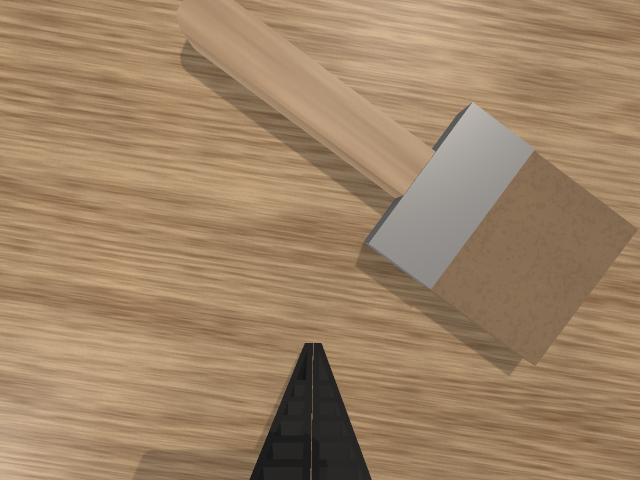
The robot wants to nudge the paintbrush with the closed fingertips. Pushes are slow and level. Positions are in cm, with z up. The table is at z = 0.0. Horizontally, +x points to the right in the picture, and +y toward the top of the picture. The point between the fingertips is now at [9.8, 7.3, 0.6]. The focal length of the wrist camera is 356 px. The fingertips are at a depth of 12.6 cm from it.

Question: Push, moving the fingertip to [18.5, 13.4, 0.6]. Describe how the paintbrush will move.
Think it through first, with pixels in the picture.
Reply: The push goes from [312, 361] to [557, 190].
In the picture, it goes mostly right.
The center of mass is at [430, 187].
The push's line passes below the center of mass.
Pushing right, below the center of mass, turns it counterclockwise.
Answer: It slides, and turns counterclockwise by about 35° (seen from above).
